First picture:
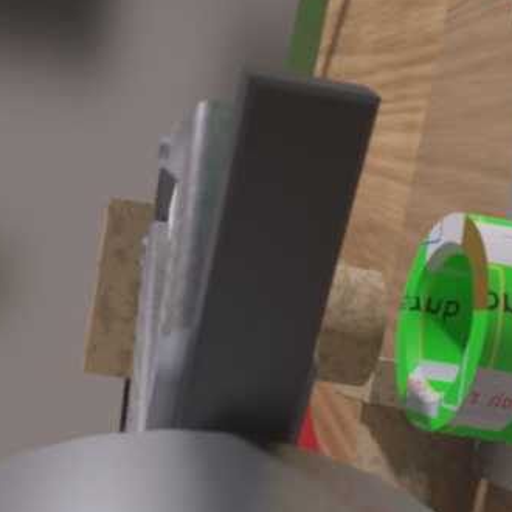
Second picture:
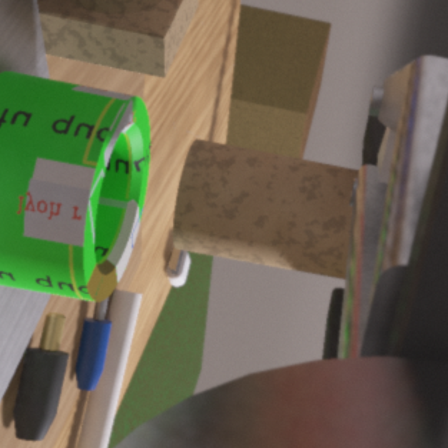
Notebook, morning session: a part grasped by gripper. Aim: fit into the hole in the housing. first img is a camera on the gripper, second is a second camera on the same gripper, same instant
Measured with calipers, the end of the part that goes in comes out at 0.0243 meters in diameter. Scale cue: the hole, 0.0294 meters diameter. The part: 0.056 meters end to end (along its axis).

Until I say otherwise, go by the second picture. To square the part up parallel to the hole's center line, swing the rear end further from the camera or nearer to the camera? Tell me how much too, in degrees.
0°

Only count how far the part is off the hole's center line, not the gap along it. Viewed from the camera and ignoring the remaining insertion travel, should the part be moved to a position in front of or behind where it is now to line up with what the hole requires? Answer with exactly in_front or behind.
behind

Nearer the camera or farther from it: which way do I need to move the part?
Farther from it.

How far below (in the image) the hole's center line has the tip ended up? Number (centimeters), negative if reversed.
-0.39

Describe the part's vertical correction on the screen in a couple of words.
Move it down
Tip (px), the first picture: (366, 328)
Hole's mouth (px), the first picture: (437, 321)
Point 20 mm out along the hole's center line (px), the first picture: (342, 306)
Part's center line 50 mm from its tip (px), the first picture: (127, 291)
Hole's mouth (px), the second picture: (120, 199)
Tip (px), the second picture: (187, 193)
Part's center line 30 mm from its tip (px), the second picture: (323, 219)
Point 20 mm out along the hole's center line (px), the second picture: (212, 216)
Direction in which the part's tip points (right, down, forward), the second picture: [-0.98, -0.18, -0.08]
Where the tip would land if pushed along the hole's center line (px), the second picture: (122, 181)
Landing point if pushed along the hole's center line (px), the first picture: (431, 338)

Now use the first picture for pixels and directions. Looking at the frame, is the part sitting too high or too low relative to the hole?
Too low

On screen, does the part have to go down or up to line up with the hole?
Up
